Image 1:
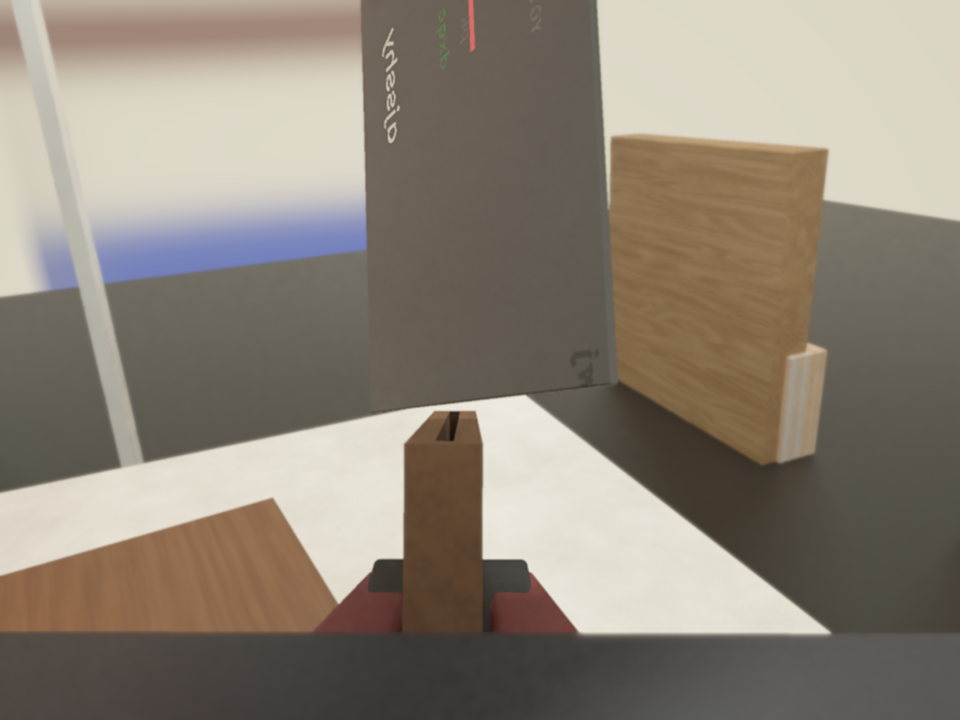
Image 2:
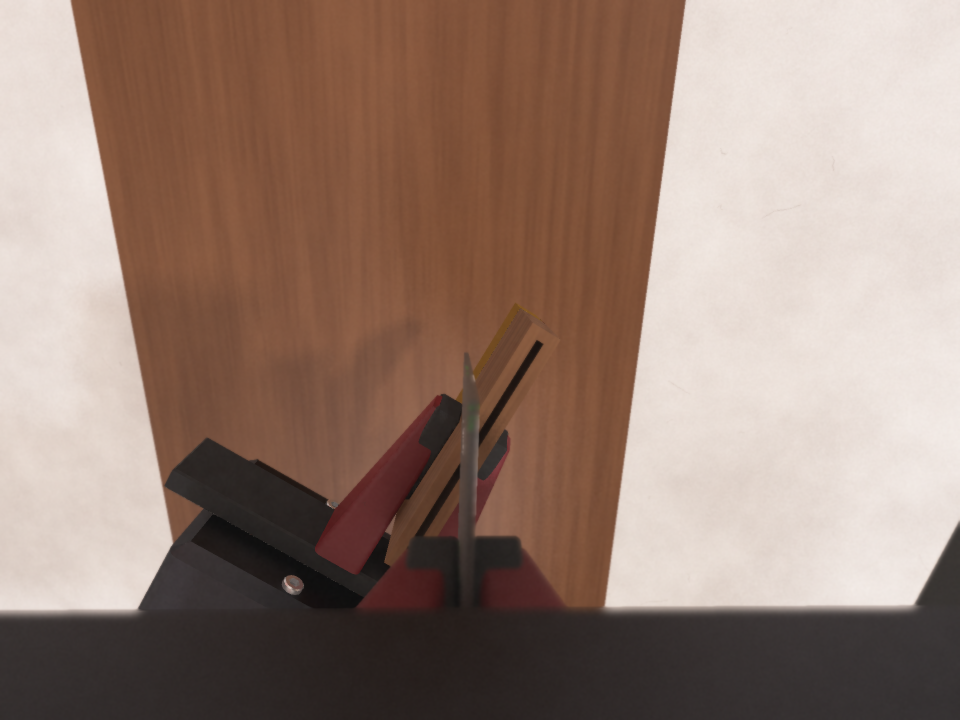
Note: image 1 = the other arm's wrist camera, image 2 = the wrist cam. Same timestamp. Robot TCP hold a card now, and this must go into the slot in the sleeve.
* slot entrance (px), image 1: (451, 421)
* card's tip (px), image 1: (462, 402)
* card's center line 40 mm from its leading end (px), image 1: (450, 71)
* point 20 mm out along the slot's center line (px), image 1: (452, 259)
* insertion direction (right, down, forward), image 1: [0.00, 1.00, -0.01]
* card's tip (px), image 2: (461, 483)
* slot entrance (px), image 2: (470, 453)
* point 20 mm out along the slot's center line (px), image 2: (471, 483)
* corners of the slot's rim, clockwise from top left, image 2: (535, 342), (541, 346), (408, 559), (401, 556)
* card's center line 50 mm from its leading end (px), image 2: (462, 562)
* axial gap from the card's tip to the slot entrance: 3 mm
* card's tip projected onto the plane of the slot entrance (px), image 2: (461, 479)
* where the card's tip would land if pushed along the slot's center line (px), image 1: (462, 424)

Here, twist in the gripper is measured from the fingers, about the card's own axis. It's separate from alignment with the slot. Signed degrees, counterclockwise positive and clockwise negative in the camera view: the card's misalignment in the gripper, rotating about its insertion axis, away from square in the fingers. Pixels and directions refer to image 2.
-2.5°

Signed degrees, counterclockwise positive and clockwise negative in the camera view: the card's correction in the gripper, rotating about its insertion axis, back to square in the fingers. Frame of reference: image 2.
2.5°

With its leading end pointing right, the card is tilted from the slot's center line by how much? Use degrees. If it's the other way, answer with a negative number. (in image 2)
-0.4

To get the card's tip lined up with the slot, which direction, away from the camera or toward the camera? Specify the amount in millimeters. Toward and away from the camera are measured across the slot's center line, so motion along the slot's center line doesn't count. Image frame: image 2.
toward, 6 mm

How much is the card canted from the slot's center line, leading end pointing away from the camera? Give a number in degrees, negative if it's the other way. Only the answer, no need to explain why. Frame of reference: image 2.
5.2

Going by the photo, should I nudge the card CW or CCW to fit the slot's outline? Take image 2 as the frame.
Nudge it 29.2° CW.

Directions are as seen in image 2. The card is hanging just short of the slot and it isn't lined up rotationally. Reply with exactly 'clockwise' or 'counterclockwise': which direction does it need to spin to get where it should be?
clockwise

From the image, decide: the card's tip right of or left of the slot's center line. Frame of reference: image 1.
right

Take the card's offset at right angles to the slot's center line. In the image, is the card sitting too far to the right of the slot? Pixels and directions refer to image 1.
Yes
